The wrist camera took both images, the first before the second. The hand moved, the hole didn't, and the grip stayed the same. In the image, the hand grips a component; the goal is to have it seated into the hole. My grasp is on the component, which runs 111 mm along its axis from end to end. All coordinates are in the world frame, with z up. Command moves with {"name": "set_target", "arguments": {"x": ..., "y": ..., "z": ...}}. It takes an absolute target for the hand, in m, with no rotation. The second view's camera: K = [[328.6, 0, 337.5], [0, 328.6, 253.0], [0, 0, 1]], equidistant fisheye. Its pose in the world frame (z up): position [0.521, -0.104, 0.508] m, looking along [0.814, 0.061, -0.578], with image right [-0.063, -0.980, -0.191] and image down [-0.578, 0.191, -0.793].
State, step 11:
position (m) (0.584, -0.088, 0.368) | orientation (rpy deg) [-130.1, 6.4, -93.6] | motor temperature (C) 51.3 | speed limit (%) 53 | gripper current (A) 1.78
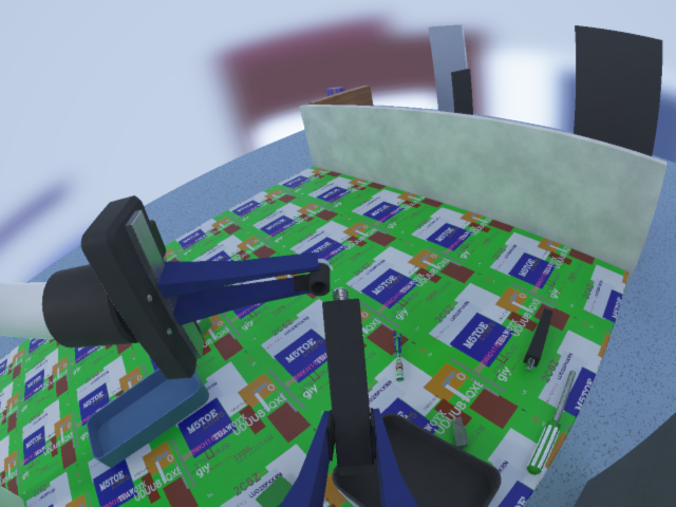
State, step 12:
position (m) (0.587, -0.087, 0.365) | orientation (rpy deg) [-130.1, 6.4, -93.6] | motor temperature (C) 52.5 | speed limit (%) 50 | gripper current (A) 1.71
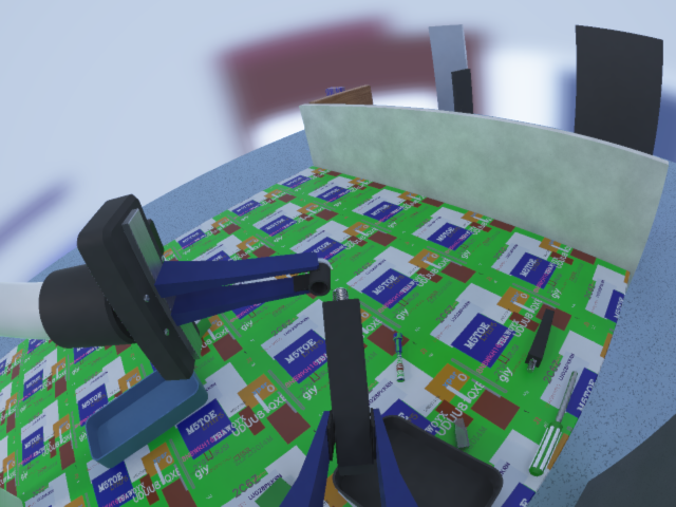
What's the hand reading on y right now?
-0.087 m

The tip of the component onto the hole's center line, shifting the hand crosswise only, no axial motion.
{"name": "set_target", "arguments": {"x": 0.588, "y": -0.073, "z": 0.364}}

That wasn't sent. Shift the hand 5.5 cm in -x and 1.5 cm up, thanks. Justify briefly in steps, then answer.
Now at (0.587, -0.087, 0.365)
Move by (-0.055, 0.000, 0.015)
x: 0.587 - 0.055 = 0.532
y: -0.087 + 0.000 = -0.087
z: 0.365 + 0.015 = 0.380
So: {"name": "set_target", "arguments": {"x": 0.532, "y": -0.087, "z": 0.380}}
